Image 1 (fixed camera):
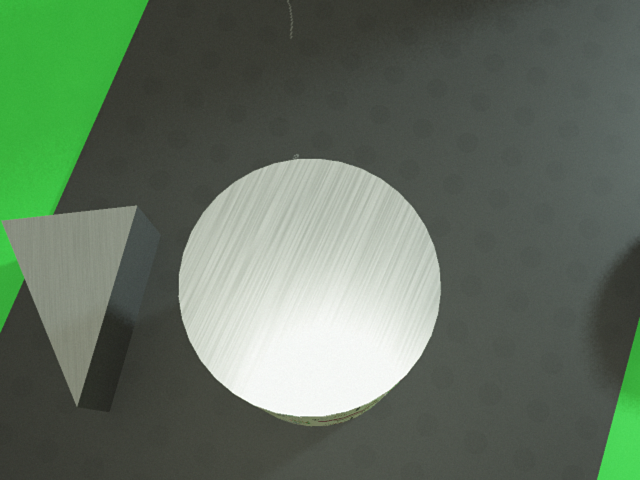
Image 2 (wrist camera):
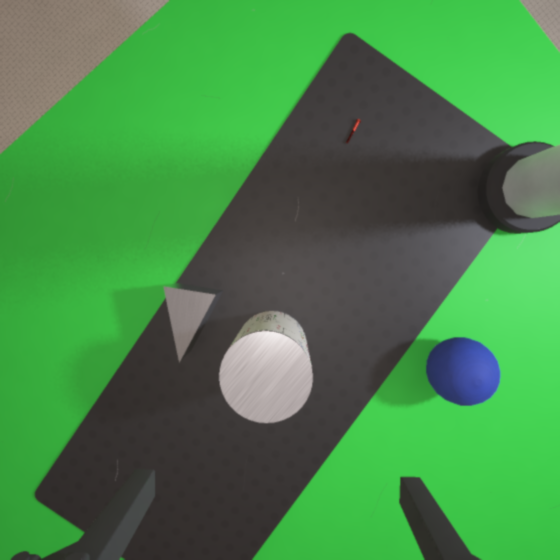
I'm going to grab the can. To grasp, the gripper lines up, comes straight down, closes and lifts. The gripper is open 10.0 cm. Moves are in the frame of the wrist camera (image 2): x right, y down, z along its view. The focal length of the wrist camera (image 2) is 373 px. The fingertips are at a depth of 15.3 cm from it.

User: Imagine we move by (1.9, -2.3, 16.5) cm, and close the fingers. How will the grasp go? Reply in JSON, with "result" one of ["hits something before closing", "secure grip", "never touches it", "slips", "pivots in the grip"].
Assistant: {"result": "hits something before closing"}

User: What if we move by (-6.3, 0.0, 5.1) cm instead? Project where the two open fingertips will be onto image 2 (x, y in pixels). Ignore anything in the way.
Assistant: (70, 432) and (252, 437)

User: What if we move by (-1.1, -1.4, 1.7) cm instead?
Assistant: (144, 431) and (363, 437)

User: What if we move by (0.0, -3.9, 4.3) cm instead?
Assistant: (182, 364) and (373, 368)

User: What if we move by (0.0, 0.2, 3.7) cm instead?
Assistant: (179, 448) and (375, 453)
